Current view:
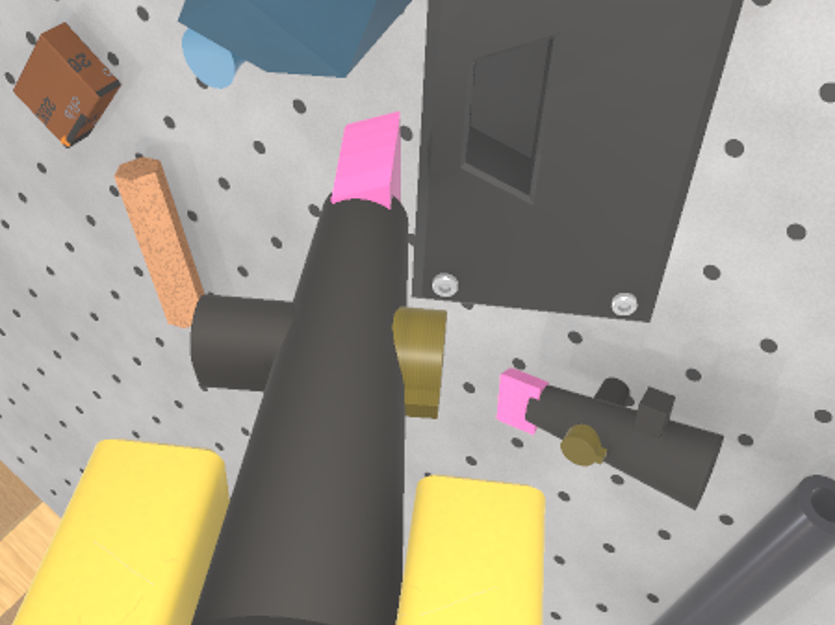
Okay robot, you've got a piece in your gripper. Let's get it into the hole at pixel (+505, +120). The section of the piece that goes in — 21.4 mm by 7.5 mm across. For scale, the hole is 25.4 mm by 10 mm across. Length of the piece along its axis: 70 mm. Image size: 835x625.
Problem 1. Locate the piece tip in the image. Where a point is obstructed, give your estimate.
x=374, y=162

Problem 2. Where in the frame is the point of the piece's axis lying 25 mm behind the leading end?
x=351, y=305

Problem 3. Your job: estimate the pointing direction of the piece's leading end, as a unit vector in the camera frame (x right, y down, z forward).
[0.06, -0.83, 0.55]

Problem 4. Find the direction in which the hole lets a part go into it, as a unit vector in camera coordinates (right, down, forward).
[0.07, -0.70, 0.71]

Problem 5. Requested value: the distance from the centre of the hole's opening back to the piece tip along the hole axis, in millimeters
3.8

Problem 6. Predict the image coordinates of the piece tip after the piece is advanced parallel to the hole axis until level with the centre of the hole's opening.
x=378, y=147

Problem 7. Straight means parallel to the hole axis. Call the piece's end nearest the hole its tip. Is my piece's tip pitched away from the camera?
No.

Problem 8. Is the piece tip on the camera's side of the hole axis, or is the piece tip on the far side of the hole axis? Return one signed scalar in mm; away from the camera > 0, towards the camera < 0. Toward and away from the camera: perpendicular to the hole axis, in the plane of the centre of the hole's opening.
8.0

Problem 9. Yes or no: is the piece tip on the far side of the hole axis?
Yes

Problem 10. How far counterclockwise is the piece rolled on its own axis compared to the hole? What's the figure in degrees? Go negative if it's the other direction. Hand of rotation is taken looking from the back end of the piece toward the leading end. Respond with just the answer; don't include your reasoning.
0.6
